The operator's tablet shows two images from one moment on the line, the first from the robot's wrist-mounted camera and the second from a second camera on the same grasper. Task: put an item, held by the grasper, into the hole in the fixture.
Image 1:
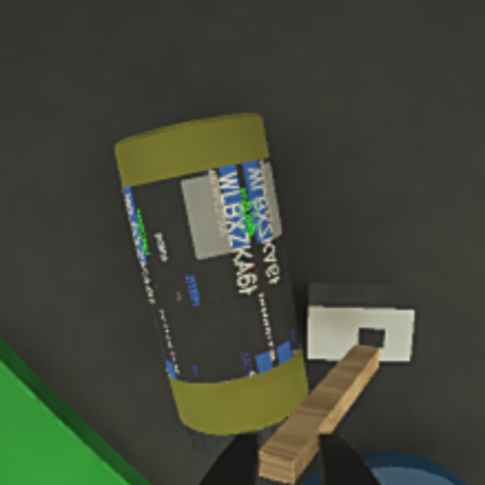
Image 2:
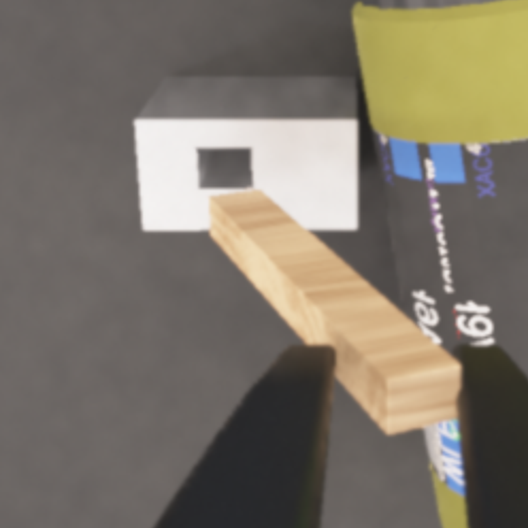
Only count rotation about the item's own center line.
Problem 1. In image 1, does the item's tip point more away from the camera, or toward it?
Away
